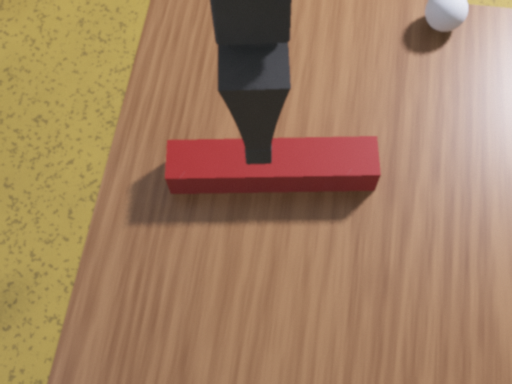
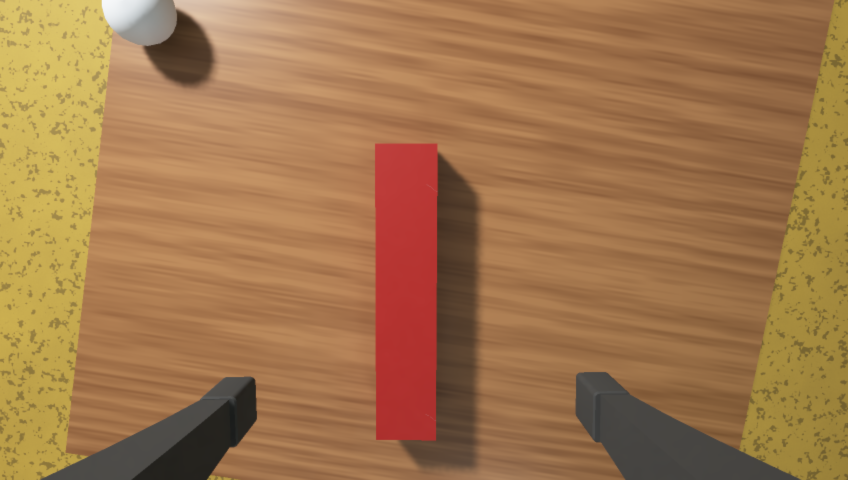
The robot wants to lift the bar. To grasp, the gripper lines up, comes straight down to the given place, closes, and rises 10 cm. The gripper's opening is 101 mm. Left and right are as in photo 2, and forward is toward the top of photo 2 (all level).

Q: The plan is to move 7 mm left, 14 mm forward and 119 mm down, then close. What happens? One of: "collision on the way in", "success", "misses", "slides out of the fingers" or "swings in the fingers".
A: misses
